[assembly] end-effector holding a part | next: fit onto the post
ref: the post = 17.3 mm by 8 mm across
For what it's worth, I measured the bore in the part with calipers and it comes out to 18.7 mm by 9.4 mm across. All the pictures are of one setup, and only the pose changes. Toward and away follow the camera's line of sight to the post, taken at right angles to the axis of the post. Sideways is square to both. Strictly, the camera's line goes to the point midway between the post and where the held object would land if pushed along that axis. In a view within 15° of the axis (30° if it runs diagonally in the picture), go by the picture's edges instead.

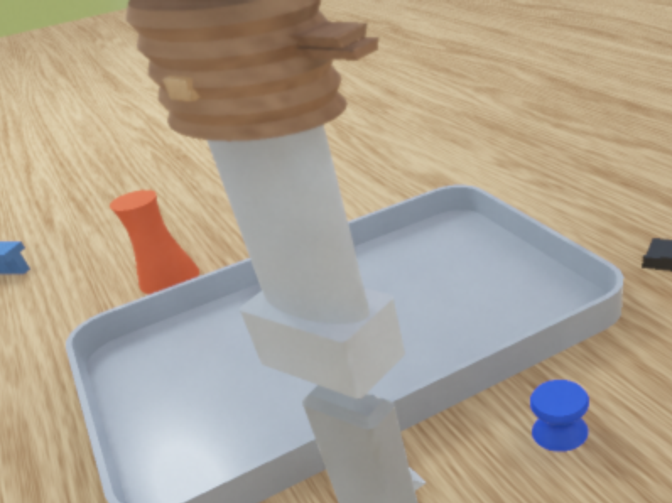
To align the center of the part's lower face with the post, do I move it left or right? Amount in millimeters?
0 mm
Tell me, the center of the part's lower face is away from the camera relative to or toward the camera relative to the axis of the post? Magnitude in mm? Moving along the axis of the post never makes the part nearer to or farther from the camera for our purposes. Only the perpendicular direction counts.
0 mm
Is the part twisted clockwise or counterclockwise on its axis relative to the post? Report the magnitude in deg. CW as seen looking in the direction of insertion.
0°
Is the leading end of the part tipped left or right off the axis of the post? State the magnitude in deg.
0°
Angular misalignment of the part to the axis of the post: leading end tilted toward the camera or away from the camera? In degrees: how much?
0°
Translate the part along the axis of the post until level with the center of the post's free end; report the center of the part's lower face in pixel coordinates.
(344, 398)

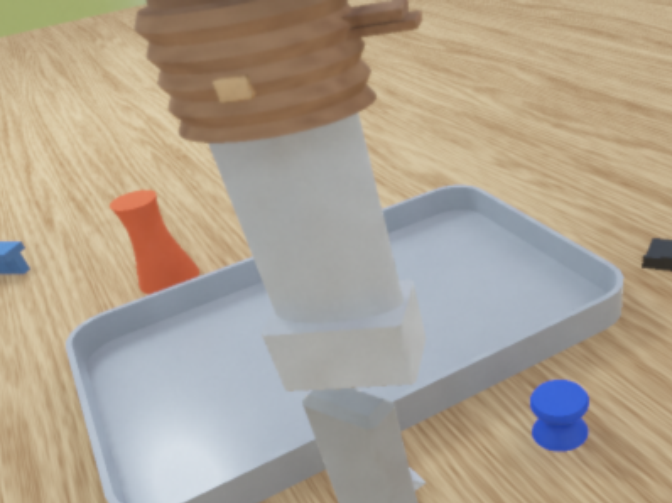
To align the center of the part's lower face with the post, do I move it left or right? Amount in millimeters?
left, 4 mm
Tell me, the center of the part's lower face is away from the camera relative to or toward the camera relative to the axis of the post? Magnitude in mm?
toward, 3 mm
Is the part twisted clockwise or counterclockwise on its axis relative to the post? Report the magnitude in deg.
counterclockwise, 26°
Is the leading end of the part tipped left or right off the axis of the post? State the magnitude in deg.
right, 2°
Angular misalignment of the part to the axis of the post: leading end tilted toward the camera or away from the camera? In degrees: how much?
toward, 2°
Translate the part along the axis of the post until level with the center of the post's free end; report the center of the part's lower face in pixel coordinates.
(367, 401)

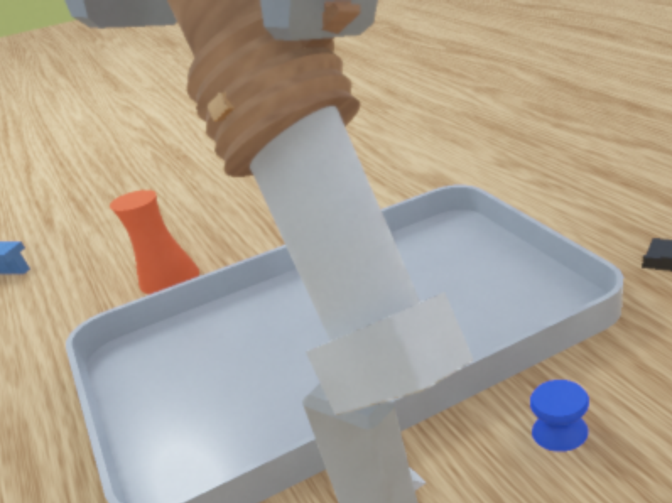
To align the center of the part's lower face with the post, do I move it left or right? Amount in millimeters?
left, 10 mm
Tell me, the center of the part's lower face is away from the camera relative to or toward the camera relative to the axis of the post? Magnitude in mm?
toward, 12 mm
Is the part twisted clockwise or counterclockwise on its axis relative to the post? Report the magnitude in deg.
0°
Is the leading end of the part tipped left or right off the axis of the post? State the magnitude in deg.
right, 10°
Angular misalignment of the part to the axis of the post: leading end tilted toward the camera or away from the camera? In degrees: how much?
toward, 33°
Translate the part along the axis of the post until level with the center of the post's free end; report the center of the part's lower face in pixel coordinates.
(410, 424)

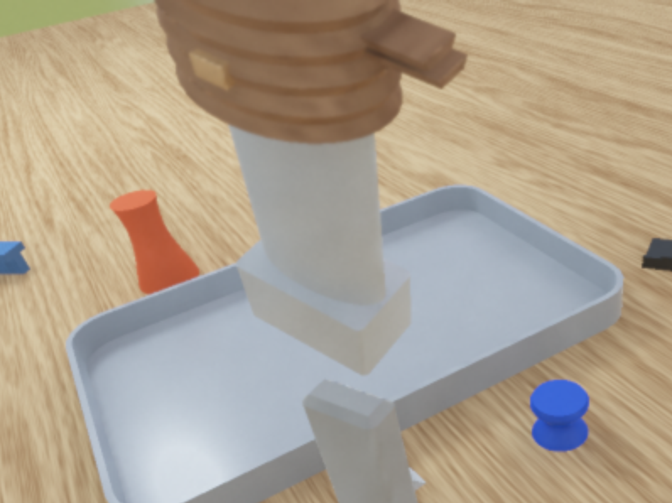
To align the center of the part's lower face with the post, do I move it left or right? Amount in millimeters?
left, 2 mm
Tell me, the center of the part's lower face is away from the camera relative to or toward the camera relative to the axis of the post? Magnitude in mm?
toward, 2 mm
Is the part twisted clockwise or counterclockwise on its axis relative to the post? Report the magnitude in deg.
0°
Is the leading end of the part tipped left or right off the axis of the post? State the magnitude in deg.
left, 4°
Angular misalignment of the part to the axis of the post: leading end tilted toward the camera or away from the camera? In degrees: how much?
away, 19°
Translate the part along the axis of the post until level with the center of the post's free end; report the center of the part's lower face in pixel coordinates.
(356, 401)

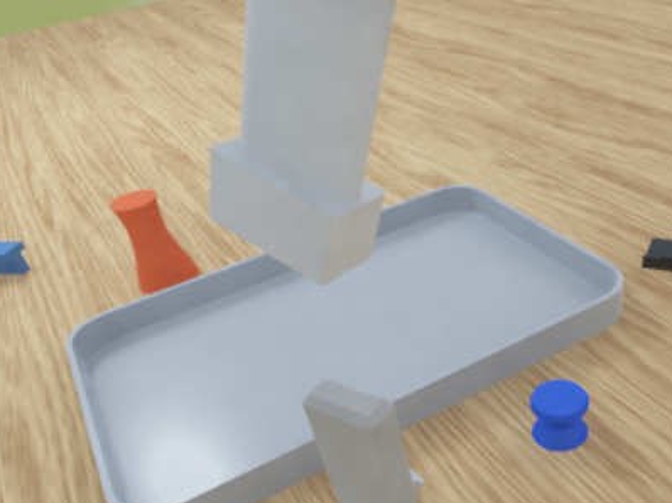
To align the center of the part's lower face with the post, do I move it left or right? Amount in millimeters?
right, 1 mm
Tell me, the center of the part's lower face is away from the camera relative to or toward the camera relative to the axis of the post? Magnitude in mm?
away, 6 mm
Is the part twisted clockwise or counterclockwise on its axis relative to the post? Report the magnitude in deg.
counterclockwise, 1°
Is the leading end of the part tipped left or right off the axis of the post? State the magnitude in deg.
left, 20°
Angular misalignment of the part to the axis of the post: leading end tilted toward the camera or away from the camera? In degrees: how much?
away, 9°
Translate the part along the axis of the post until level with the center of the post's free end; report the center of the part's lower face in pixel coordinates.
(335, 379)

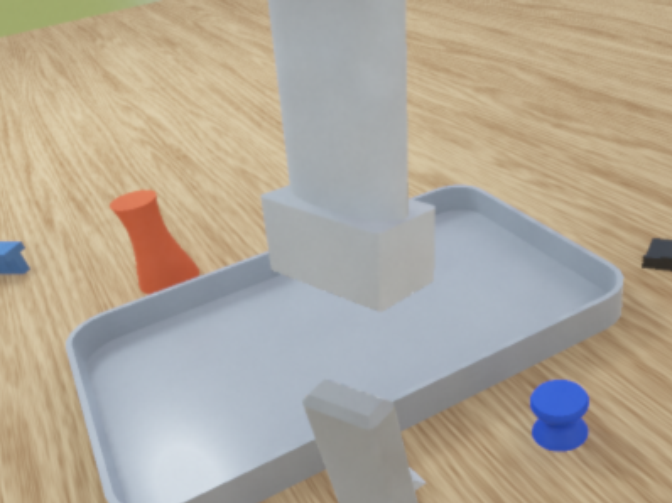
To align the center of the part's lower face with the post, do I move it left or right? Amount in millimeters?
left, 6 mm
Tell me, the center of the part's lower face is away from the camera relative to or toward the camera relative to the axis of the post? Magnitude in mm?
toward, 3 mm
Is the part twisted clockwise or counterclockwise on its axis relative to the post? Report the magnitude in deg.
clockwise, 3°
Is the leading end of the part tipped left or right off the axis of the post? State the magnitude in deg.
left, 10°
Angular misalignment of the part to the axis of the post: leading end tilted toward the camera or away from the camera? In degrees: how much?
toward, 3°
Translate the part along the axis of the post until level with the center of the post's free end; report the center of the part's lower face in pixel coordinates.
(383, 397)

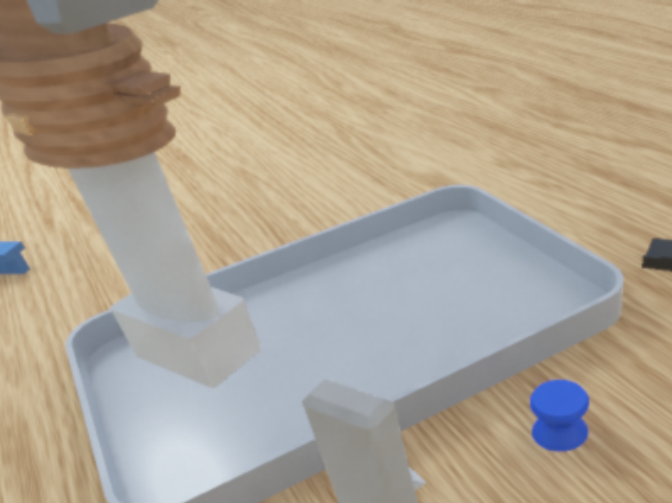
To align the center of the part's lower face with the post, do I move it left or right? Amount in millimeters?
right, 22 mm
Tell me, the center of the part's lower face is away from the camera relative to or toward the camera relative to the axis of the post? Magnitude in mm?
away, 23 mm
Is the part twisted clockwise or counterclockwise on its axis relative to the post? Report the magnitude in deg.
0°
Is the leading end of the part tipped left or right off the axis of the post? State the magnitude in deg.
0°
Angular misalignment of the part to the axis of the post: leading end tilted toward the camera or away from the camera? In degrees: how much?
away, 1°
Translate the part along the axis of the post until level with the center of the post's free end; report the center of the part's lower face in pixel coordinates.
(206, 368)

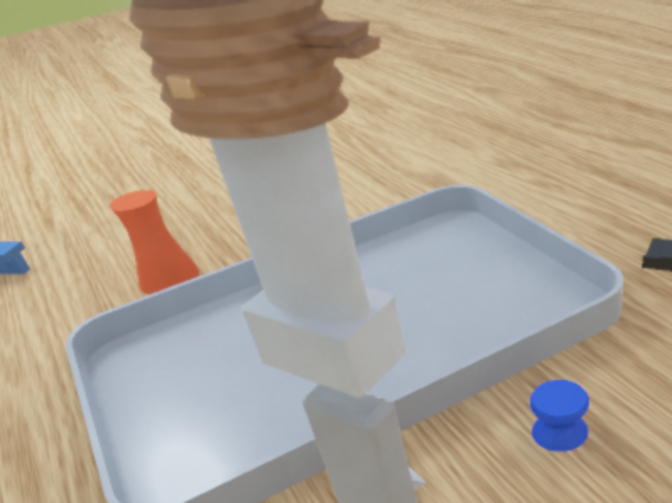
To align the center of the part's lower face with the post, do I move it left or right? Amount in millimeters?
0 mm
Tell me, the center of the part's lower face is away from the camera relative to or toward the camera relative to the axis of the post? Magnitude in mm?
0 mm
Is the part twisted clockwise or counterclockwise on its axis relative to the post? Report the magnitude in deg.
0°
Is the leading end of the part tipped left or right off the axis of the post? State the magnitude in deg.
0°
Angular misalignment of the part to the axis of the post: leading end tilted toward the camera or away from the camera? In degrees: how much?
0°
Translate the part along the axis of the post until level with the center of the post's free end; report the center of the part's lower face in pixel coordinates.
(345, 396)
